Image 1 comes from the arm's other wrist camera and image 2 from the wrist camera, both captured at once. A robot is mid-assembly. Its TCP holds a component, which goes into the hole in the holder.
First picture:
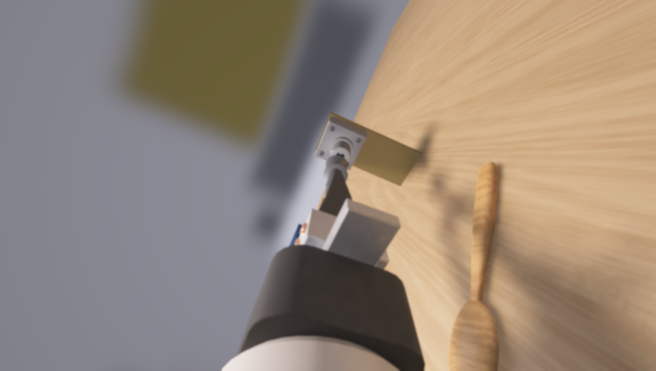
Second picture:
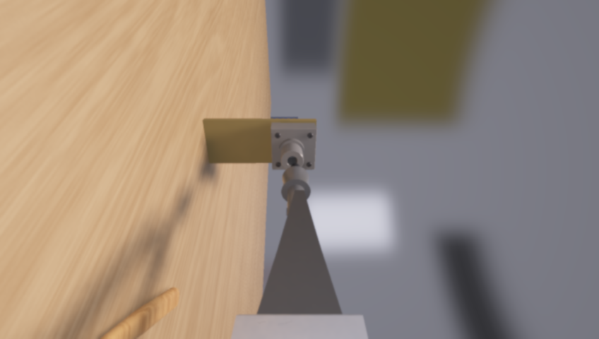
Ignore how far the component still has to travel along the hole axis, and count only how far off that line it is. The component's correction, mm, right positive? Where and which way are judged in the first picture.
1.7 mm
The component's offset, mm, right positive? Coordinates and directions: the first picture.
-1.7 mm
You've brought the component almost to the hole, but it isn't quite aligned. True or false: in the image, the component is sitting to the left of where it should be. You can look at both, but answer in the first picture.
True
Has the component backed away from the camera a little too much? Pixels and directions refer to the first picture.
No
